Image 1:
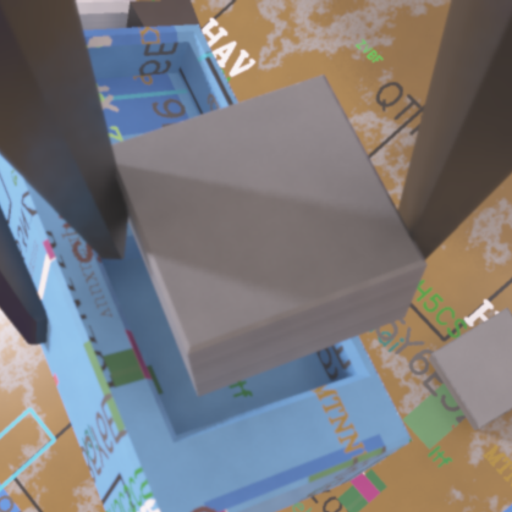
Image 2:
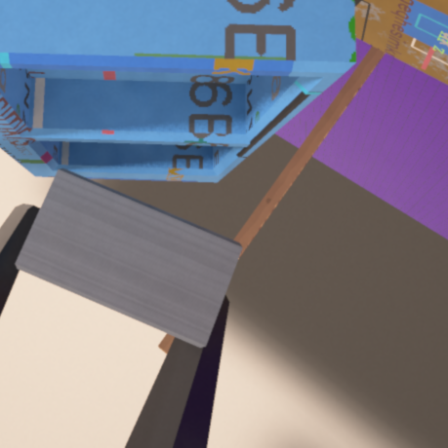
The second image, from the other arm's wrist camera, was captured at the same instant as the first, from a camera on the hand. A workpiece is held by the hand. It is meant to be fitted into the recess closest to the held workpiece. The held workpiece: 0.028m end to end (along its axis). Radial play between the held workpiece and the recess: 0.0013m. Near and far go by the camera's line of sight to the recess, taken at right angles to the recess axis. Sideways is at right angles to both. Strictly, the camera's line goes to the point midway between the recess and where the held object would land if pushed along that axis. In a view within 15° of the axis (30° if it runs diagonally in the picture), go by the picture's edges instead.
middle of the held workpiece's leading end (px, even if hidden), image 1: [261, 265]
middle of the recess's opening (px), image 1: [231, 306]
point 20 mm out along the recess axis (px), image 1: [259, 265]
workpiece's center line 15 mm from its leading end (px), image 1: [261, 233]
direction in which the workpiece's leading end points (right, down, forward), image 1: [-0.01, 0.35, 0.94]
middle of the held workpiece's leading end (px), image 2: [143, 215]
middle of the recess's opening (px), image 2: [135, 160]
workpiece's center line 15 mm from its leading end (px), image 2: [123, 263]
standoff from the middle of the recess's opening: 16.5 mm
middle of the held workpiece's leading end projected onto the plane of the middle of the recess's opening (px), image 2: [145, 160]
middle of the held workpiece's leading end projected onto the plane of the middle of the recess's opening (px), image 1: [238, 299]
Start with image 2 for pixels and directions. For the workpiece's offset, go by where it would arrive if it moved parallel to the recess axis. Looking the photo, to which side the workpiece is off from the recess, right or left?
Right
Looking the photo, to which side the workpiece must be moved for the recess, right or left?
Left
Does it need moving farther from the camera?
Yes.
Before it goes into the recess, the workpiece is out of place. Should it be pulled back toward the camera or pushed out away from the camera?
Pushed out
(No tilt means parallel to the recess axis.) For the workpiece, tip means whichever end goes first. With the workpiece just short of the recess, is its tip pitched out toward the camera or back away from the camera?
Back away from the camera
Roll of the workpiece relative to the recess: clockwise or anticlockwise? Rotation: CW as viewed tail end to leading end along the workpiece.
clockwise
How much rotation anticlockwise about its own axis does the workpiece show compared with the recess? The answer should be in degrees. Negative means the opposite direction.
-2.9
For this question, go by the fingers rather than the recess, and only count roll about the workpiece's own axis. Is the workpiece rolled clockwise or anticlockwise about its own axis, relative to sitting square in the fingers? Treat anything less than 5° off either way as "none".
anticlockwise
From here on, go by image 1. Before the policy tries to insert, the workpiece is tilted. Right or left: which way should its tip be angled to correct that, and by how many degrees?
Left, 15.2 degrees
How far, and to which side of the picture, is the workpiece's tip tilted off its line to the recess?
15.2° to the right
